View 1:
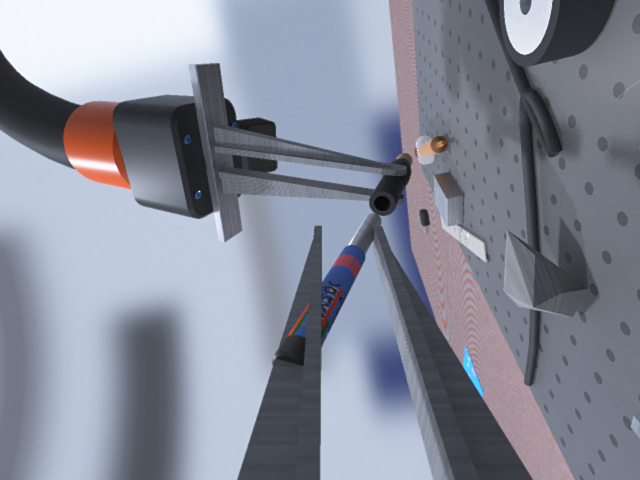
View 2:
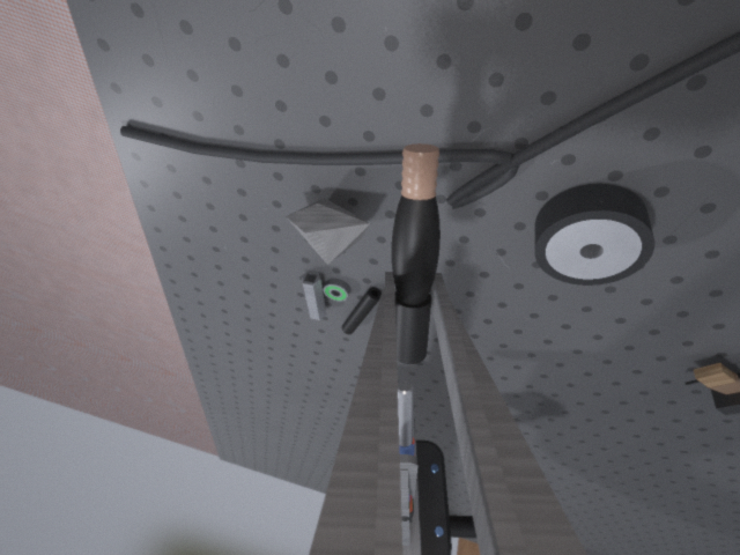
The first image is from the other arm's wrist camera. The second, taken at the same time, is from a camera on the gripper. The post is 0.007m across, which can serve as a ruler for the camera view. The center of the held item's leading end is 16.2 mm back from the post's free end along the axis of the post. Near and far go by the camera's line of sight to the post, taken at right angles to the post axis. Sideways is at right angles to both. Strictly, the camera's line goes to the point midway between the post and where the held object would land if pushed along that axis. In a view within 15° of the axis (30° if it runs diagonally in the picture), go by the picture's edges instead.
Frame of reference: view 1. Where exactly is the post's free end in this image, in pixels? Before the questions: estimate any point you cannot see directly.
(373, 220)
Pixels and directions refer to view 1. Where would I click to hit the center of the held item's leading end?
(382, 203)
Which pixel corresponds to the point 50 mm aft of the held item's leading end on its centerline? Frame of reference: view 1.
(399, 170)
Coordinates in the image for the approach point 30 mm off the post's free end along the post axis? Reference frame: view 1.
(386, 197)
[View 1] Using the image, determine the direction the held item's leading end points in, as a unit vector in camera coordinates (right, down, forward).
[-0.33, 0.44, -0.83]
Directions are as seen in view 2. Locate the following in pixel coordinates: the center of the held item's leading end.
(409, 352)
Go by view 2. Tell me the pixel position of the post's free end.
(404, 385)
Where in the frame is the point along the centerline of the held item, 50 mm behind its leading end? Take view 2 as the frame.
(416, 224)
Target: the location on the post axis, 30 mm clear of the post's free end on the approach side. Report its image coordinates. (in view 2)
(404, 322)
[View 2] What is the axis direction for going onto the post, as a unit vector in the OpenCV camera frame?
[0.04, 0.85, 0.52]
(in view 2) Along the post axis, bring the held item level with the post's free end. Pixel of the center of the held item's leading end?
(409, 385)
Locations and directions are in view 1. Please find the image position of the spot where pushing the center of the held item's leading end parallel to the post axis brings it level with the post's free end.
(374, 216)
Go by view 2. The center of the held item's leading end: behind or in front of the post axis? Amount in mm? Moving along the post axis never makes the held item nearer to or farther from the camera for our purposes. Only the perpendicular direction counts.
0 mm
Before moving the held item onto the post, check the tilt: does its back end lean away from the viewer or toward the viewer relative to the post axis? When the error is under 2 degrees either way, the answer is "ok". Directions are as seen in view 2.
ok
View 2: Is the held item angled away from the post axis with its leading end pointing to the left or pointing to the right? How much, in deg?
left, 2 degrees
